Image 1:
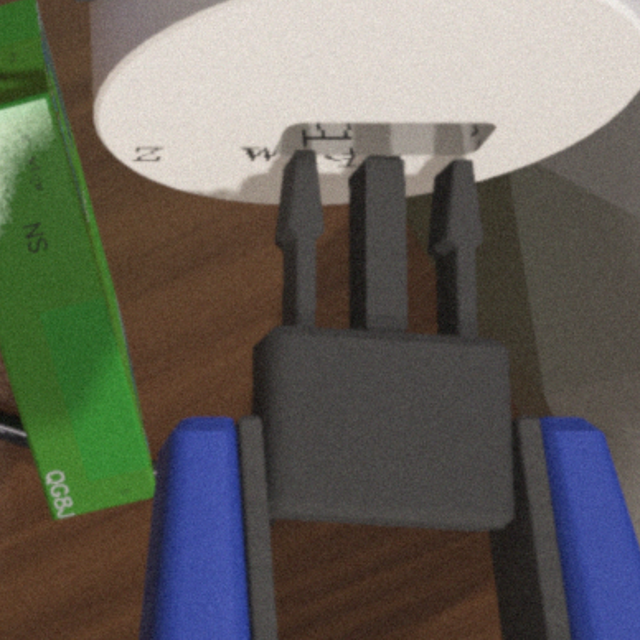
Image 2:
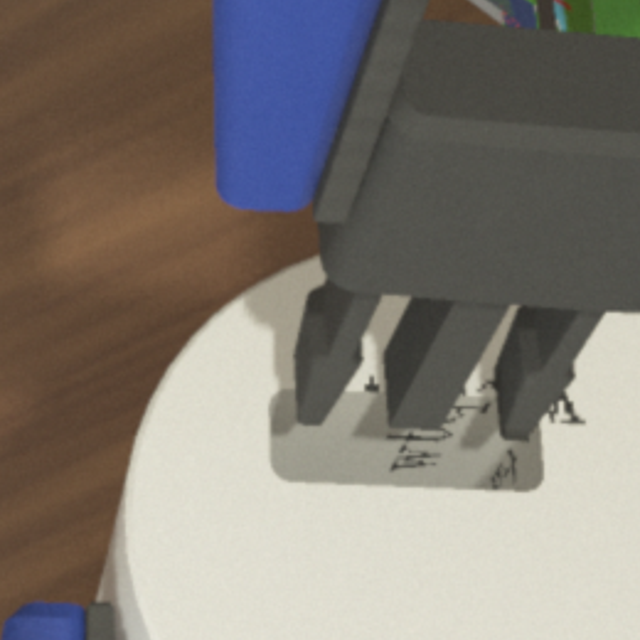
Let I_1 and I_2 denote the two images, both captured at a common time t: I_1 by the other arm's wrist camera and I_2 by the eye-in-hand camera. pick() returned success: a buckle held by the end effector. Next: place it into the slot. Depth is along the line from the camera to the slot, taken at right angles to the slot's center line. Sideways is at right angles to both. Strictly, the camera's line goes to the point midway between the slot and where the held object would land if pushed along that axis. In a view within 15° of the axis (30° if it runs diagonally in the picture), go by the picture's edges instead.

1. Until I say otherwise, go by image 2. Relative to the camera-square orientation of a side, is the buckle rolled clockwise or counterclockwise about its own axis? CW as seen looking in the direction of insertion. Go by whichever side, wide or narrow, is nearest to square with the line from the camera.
counterclockwise
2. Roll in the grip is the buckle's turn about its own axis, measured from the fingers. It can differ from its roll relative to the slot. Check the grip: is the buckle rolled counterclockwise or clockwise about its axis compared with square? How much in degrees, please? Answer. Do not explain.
0°
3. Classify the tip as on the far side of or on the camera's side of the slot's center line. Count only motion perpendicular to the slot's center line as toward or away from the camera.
far side
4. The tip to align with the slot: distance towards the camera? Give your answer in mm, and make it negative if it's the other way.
2.6
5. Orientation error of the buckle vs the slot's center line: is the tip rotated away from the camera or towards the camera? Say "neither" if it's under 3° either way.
towards
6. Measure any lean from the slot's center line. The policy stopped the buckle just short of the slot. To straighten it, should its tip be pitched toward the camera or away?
Its tip should be pitched away from the camera.
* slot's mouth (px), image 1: (383, 139)
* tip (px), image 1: (376, 164)
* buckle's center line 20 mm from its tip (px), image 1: (377, 362)
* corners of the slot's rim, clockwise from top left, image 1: (287, 122), (501, 122), (473, 155), (271, 155)
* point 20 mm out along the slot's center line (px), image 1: (405, 335)
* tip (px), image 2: (408, 396)
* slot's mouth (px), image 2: (405, 439)
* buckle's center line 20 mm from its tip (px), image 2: (494, 233)
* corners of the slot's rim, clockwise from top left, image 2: (268, 387), (538, 399), (546, 493), (270, 481)
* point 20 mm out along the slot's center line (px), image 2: (474, 306)
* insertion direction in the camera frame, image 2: [-0.02, 0.38, 0.92]
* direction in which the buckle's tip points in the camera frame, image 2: [-0.09, 0.47, 0.88]
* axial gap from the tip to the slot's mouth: 1.4 mm
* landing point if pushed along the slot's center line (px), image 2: (404, 404)
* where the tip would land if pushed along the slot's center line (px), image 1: (374, 151)
